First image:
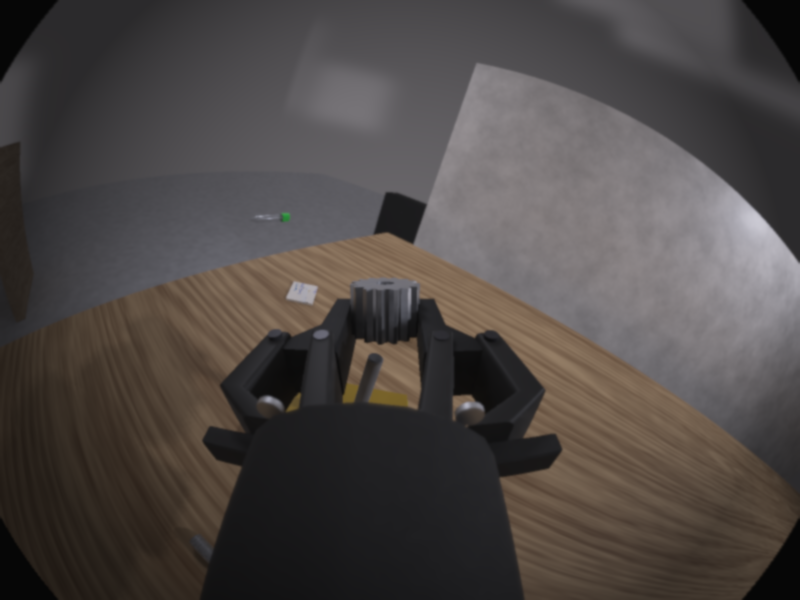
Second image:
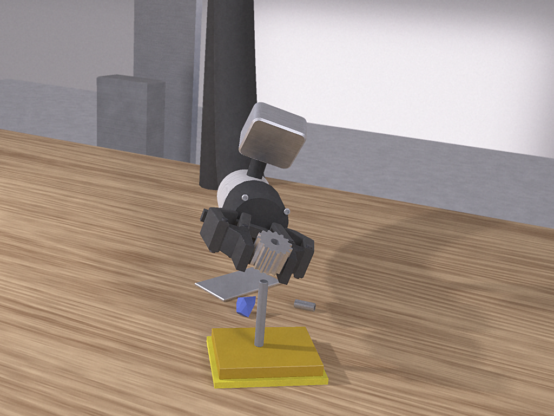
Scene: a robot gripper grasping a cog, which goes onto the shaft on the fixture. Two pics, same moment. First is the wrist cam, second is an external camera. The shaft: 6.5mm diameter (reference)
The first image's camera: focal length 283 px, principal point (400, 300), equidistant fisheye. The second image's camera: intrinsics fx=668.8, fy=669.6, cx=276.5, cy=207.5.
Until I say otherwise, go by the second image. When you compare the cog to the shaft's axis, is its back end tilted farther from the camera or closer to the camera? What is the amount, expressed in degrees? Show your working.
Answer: Leading end at (265, 263)
10 mm back along its center line: (270, 252)
If it were straight, that would be at (266, 249)
The difference has a component of 1.1 px closer to the camera
At about 0.53 px/mm, that's 1.1 / 0.53 = 2.1 mm
Its back end leans asin(2.1 / 10) = 12° that way, so its leading end points farther from the camera
Final answer: 12° closer

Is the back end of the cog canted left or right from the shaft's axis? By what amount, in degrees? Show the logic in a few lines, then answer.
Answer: Leading end at (265, 263)
10 mm back along its center line: (270, 252)
If it were straight, that would be at (266, 249)
The difference has a component of 4.6 px right
At about 1.49 px/mm, that's 4.6 / 1.49 = 3.1 mm
Its back end leans asin(3.1 / 10) = 18° that way, so its leading end points left
Final answer: 18° right
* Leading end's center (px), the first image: (384, 332)
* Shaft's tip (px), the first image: (376, 357)
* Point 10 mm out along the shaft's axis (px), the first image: (382, 338)
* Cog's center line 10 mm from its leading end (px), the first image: (384, 306)
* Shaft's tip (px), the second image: (263, 281)
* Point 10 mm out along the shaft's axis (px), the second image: (264, 267)
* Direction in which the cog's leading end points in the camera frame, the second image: [-0.37, 0.80, 0.48]
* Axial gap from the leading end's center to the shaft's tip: 13.1 mm
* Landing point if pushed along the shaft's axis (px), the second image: (263, 281)
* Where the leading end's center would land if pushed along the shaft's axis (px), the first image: (376, 357)

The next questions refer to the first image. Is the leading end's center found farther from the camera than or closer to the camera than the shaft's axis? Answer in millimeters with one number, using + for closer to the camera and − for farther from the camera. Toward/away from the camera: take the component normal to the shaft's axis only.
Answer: 0.0

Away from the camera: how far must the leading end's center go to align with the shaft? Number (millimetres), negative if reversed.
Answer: 0.0
